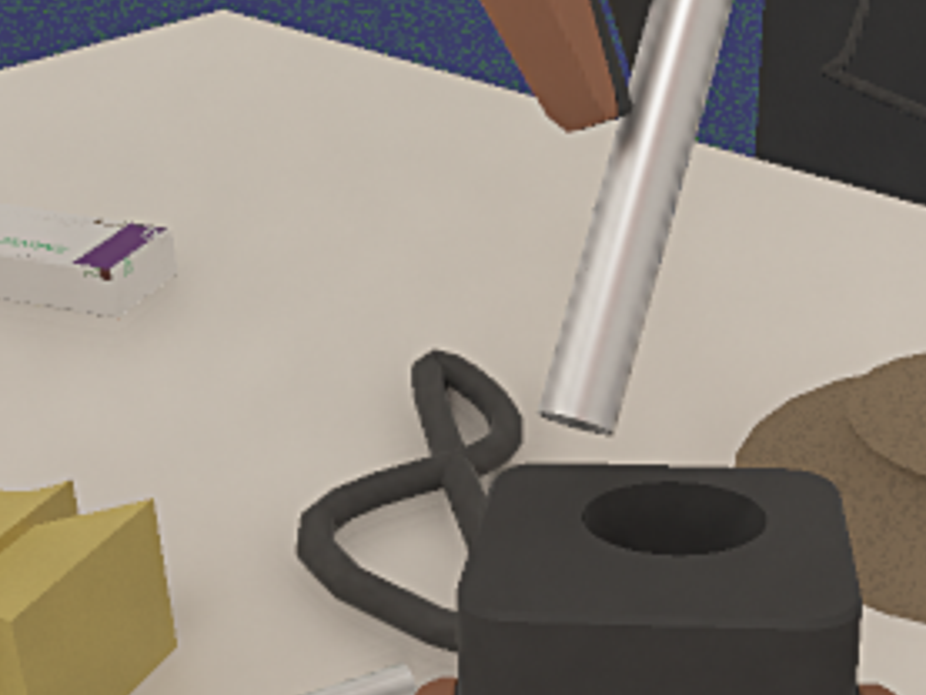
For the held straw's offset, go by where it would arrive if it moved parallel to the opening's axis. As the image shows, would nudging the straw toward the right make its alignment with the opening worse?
No
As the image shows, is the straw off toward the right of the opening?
No
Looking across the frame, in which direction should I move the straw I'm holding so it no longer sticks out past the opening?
To the right.
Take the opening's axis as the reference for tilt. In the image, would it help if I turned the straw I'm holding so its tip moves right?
Yes
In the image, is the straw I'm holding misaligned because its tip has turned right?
No
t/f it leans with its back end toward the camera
false
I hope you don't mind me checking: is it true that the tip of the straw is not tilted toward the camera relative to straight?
No
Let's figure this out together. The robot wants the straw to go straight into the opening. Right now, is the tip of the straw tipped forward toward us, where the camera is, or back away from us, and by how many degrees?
Forward toward us, 28 degrees.
